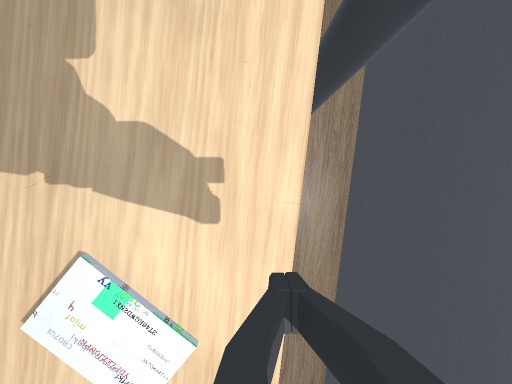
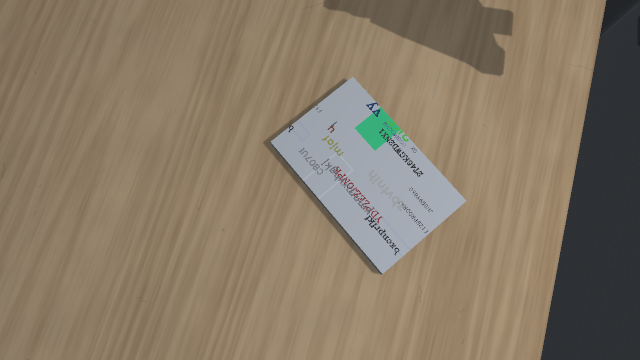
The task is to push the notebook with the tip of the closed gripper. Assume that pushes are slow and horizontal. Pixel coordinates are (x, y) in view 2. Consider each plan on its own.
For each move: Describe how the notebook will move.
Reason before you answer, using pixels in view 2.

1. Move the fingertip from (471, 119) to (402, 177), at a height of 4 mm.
Center of mass: (366, 172)
Looking along the push, its line passes 20 mm left of the center of mass.
Pushing on the left turns it clockwise.
Answer: It slides, and turns clockwise by about 15° (seen from above).

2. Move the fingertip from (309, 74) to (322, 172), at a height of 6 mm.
Center of mass: (366, 172)
Looking along the push, its line passes 33 mm right of the center of mass.
Pushing on the right turns it counterclockwise.
Answer: It slides, and turns counterclockwise by about 25° (seen from above).

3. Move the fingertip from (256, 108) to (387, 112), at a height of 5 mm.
Center of mass: (366, 172)
Looking along the push, its line passes 48 mm left of the center of mass.
Pushing on the left turns it clockwise.
Answer: It slides, and turns clockwise by about 30° (seen from above).

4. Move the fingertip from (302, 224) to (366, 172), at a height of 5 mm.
Center of mass: (366, 172)
The line of the push goes through the center of mass.
That leaves almost no lever to turn it.
Answer: It slides along with almost no turn.

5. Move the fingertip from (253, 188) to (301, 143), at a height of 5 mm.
Center of mass: (366, 172)
Looking along the push, its line passes 51 mm left of the center of mass.
Pushing on the left turns it clockwise.
Answer: It slides, and turns clockwise by about 15° (seen from above).
